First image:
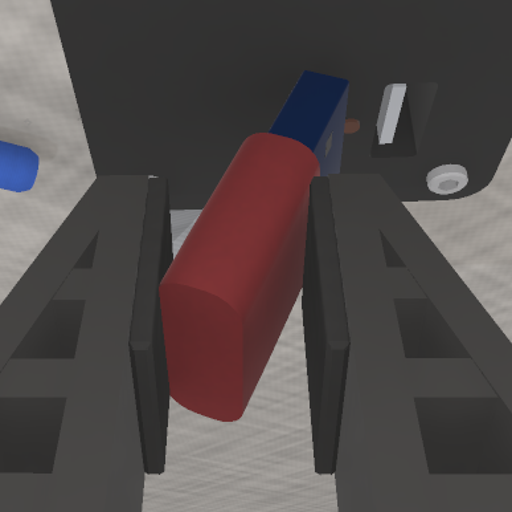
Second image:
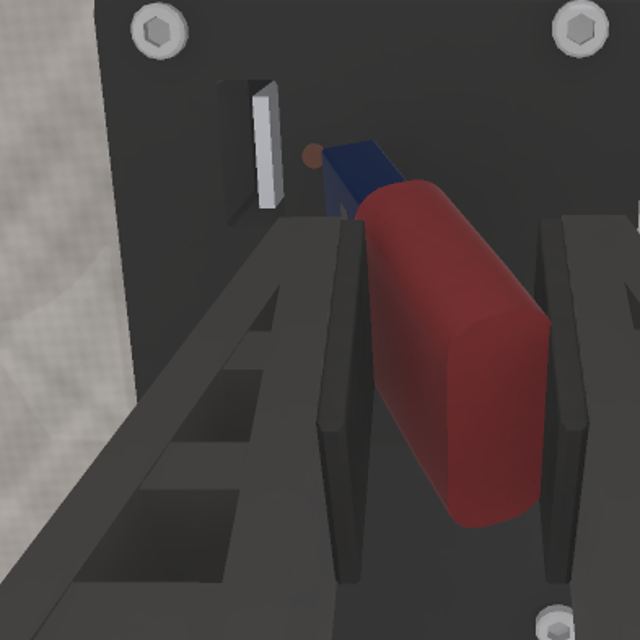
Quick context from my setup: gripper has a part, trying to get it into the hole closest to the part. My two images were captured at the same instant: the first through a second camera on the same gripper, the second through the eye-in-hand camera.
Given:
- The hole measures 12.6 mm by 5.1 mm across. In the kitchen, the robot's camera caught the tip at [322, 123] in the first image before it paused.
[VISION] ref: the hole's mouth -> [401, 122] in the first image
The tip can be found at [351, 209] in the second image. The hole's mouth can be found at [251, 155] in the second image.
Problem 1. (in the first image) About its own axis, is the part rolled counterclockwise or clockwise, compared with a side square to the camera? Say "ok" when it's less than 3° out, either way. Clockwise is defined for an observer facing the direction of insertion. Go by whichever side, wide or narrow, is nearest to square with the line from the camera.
counterclockwise
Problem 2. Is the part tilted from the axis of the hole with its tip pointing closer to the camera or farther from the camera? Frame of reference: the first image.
farther
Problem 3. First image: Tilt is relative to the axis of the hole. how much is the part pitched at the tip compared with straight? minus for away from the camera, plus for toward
-19°
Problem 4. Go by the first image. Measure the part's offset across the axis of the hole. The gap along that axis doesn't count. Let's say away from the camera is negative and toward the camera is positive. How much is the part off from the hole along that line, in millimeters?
+6 mm
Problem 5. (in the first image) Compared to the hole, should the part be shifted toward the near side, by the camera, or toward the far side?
Toward the far side, 6 mm.
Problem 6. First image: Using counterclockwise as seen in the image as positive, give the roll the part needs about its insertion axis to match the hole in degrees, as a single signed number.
-3
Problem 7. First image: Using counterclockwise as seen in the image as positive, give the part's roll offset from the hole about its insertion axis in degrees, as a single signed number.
3
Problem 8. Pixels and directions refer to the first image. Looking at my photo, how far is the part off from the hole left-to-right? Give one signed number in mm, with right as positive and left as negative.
-8 mm
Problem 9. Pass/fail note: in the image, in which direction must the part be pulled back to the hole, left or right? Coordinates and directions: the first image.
Right
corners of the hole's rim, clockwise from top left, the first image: [385, 84], [439, 82], [416, 156], [368, 158]
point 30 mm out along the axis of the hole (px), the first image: [446, 404]
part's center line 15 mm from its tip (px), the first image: [268, 227]
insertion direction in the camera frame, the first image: [-0.03, -0.88, 0.47]
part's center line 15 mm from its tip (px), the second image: [415, 301]
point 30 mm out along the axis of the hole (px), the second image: [144, 262]
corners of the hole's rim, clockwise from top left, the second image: [215, 79], [277, 79], [285, 228], [226, 227]
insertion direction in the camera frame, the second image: [0.06, -0.34, 0.94]
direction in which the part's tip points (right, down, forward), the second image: [-0.36, -0.52, 0.78]
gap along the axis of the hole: 0.3 cm
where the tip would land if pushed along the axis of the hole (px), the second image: [355, 201]
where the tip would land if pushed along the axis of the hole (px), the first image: [320, 102]
